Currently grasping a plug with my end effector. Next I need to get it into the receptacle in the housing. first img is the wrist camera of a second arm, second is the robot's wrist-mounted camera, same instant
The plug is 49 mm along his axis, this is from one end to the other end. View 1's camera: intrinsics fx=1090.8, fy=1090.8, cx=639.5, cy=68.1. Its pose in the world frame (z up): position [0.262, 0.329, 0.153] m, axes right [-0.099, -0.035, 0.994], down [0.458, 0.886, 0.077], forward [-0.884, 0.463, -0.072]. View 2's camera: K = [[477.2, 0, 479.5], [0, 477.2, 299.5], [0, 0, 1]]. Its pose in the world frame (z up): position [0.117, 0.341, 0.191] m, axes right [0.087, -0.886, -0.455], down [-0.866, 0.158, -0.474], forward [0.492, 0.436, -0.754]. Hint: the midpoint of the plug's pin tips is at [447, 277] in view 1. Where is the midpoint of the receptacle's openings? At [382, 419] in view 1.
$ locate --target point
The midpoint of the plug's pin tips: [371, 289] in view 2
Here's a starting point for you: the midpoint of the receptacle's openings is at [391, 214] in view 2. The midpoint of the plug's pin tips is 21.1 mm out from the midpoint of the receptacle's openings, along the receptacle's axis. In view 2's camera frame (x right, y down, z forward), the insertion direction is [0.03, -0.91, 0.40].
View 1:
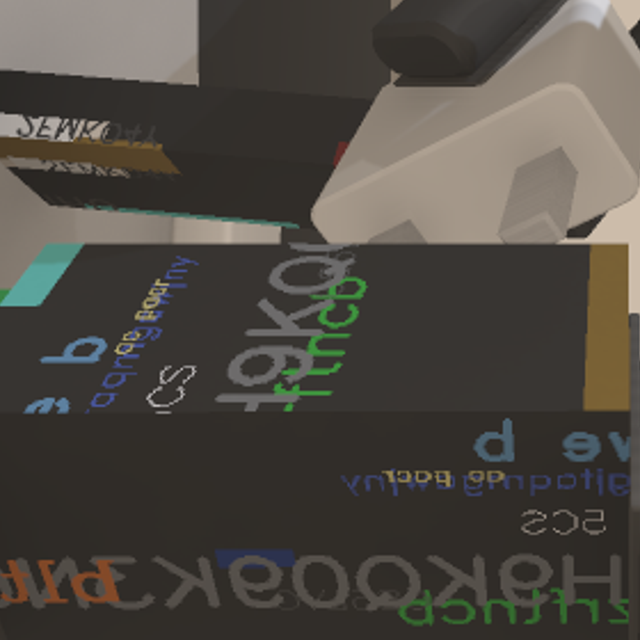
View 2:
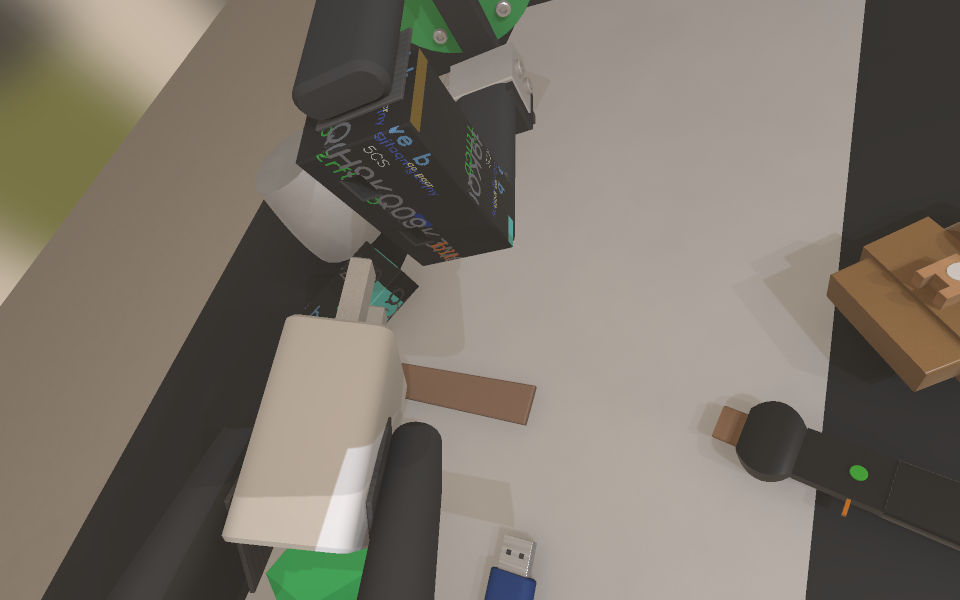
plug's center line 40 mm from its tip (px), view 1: [503, 111]
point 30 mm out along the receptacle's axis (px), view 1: [432, 229]
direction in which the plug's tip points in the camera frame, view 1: [-0.04, 0.43, -0.90]
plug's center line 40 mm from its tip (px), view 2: [328, 486]
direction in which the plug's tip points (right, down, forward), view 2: [0.10, -0.90, 0.43]
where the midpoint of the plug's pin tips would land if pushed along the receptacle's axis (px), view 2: [383, 208]
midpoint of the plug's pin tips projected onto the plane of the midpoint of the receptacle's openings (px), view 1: [415, 420]
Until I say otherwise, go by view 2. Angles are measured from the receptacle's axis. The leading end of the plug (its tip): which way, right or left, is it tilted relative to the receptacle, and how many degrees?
Right, 4°
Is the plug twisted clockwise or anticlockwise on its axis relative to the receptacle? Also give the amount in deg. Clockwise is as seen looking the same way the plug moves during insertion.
clockwise, 30°
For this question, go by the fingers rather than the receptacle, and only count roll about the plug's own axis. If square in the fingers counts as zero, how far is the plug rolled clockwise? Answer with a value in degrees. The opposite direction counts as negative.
2
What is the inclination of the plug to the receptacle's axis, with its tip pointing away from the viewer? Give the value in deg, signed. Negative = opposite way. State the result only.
1
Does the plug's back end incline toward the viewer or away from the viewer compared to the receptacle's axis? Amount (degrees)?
toward, 1°
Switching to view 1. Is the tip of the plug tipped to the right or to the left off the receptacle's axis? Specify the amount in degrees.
left, 4°
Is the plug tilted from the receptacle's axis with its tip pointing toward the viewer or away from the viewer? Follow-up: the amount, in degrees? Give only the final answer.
toward, 1°
